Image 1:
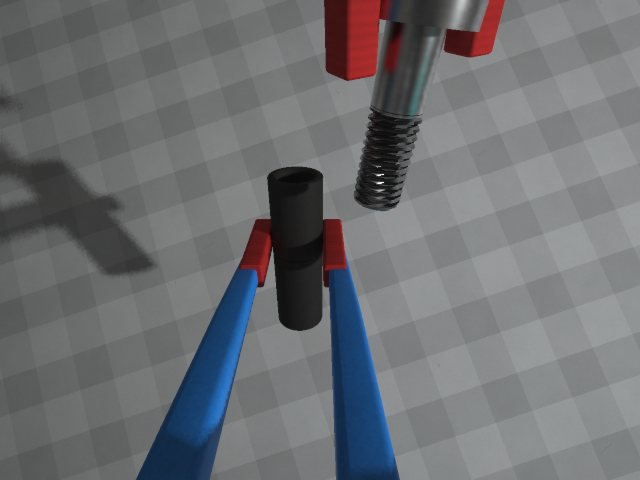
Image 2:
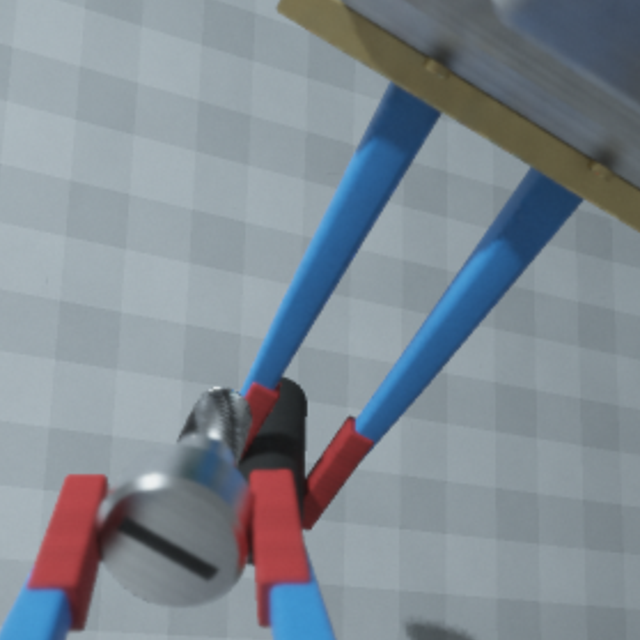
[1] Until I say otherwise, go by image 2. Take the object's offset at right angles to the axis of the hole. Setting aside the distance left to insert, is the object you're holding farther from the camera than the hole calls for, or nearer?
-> Nearer
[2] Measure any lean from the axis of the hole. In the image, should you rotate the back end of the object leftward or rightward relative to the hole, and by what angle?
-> Rightward, 4.1°
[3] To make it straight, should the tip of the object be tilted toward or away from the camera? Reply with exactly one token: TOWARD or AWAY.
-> TOWARD
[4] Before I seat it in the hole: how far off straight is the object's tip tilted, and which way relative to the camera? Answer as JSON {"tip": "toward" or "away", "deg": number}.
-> {"tip": "away", "deg": 6.8}
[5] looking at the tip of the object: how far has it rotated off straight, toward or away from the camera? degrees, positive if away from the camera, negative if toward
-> +6.8°
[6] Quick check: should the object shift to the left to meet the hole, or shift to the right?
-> It should shift to the right.
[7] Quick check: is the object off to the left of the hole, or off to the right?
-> It's off to the left.
